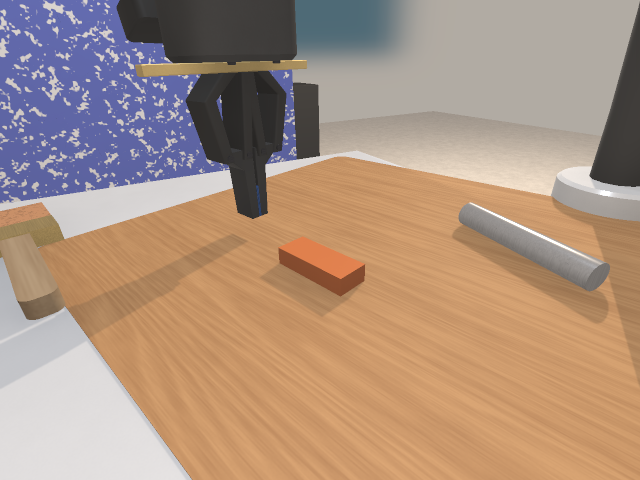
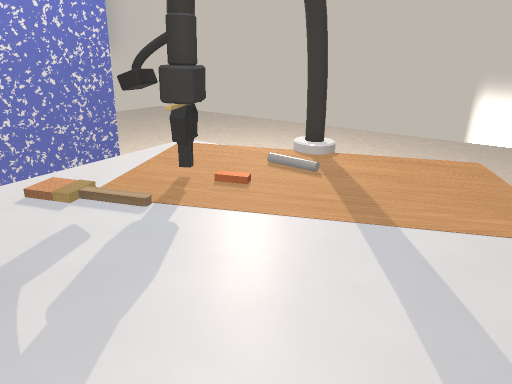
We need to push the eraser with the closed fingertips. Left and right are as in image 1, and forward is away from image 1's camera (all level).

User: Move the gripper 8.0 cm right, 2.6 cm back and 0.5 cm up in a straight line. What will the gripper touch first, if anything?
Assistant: Nothing
